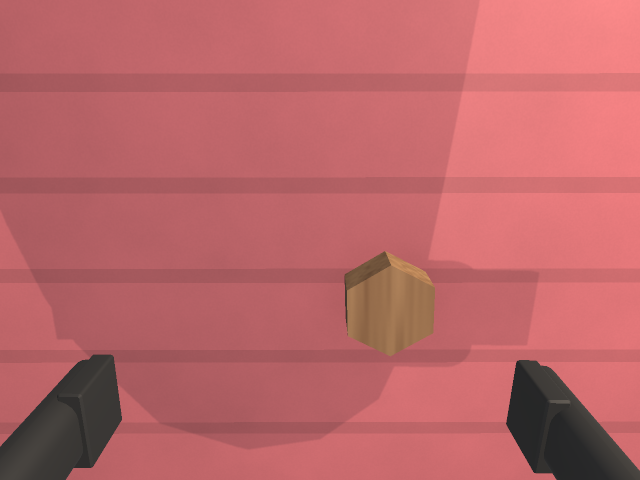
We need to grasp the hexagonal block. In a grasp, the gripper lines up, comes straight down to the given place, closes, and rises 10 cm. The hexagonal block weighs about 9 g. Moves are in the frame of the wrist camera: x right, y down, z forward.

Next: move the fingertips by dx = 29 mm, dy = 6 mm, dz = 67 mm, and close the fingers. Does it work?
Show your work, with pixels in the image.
Open fingertips: [258, 349] and [511, 352]
Their height above the table: 4 mm
Way in: clear.
The fingers overlap it by 13 mm from their tips.
They only catch its edge, so the first finger pushes it aside.
Answer: No

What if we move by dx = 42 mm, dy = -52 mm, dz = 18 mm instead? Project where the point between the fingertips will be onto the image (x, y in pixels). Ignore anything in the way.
[452, 202]

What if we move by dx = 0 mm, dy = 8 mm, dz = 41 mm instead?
[316, 375]
